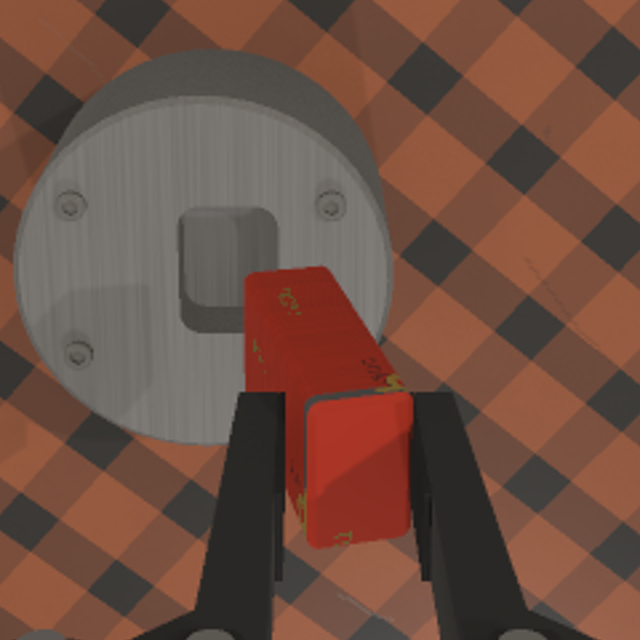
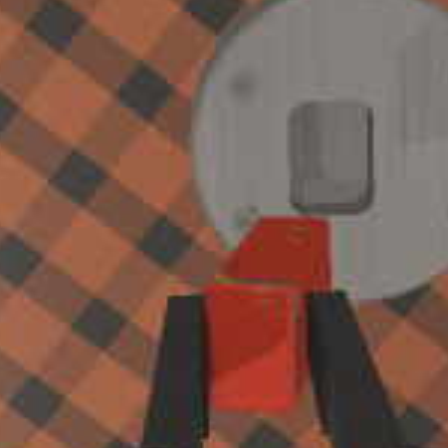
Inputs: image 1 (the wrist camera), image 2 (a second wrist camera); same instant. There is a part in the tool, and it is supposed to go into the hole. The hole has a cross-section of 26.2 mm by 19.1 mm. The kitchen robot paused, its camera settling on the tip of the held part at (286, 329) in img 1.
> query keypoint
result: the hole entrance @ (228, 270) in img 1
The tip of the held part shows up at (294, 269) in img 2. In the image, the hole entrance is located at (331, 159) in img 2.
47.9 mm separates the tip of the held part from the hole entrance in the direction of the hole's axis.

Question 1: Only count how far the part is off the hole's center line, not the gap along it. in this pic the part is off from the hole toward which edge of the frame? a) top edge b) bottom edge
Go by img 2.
b

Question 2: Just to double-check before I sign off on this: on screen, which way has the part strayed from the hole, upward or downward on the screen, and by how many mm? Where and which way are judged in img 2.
Downward, 12 mm

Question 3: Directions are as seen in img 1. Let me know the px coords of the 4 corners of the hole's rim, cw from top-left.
(176, 206), (277, 206), (278, 333), (180, 333)

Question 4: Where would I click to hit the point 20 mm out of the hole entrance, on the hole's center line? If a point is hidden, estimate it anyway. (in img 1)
(222, 316)

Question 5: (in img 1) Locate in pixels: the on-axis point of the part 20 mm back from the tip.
(318, 390)

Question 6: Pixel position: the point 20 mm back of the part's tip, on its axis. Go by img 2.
(275, 303)

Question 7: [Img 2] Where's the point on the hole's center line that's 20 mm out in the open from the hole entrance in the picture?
(341, 177)

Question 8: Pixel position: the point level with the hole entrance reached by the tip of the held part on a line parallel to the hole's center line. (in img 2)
(280, 209)

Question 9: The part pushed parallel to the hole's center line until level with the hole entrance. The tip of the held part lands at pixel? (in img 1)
(289, 215)

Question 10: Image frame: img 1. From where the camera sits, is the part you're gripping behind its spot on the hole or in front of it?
In front

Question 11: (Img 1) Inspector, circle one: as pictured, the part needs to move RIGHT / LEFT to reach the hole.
Left

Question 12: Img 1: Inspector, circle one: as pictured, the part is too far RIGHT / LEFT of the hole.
Right
